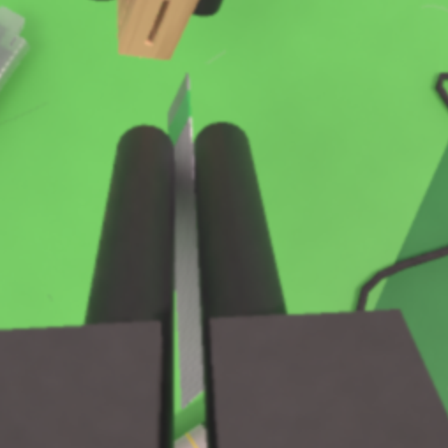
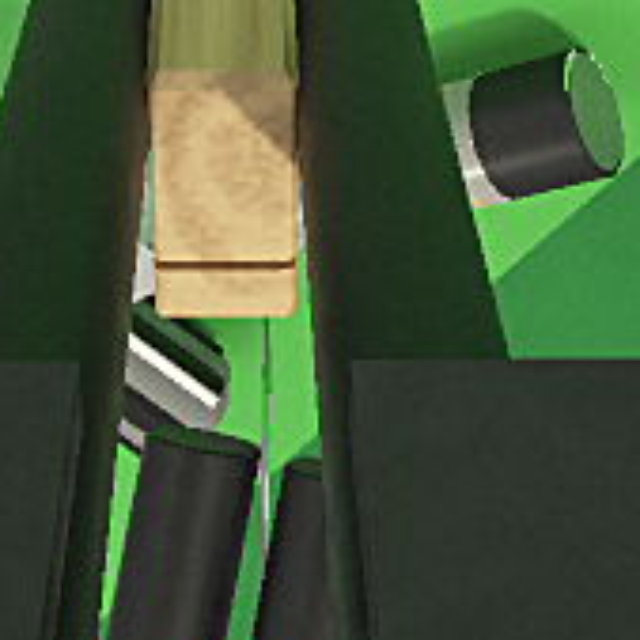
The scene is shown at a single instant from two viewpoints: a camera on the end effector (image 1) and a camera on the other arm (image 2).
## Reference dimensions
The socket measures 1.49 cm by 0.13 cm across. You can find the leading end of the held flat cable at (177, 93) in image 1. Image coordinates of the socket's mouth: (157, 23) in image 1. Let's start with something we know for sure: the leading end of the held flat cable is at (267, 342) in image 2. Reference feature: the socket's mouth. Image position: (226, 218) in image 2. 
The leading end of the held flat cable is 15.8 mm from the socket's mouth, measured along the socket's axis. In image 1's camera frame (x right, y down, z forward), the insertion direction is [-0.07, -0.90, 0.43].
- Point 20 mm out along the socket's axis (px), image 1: (160, 108)
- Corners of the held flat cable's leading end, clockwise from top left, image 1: (186, 73), (188, 73), (169, 113), (167, 113)
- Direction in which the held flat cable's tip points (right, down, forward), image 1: [-0.08, -0.87, 0.49]
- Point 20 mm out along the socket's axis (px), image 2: (228, 380)
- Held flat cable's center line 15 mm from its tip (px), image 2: (265, 461)
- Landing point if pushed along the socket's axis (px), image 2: (267, 213)
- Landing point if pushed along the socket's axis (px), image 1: (174, 27)

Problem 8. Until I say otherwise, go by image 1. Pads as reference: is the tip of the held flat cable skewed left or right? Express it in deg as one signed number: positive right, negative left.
-1

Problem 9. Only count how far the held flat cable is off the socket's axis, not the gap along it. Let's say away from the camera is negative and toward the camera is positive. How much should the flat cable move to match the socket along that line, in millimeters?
+1.7 mm

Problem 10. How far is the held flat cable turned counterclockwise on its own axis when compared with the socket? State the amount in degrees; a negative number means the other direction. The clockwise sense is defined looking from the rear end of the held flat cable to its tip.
0

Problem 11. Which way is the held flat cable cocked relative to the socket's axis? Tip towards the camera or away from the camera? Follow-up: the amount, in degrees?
4° away

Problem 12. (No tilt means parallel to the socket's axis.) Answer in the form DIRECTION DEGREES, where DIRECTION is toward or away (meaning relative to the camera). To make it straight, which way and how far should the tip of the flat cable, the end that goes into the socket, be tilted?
toward 4

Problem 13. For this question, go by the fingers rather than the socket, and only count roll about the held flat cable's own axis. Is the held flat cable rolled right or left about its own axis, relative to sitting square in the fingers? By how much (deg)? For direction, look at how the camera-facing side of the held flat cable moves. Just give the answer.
18° right
